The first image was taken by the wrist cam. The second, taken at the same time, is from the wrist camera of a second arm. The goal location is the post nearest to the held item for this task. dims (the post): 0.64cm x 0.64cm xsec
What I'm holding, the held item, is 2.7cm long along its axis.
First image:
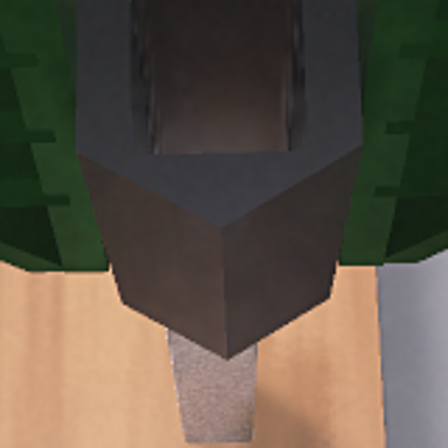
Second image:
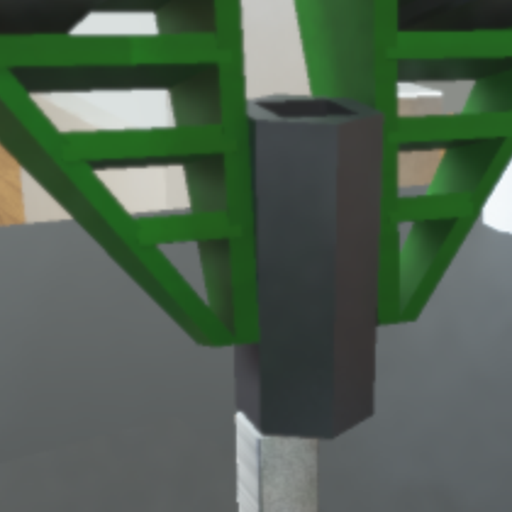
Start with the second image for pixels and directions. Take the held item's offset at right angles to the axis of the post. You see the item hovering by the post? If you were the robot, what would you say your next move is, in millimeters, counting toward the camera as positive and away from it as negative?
-4 mm

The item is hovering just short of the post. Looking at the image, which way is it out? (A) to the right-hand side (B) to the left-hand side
A

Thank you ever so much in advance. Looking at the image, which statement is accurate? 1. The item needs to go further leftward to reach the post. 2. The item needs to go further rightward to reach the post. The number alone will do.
1
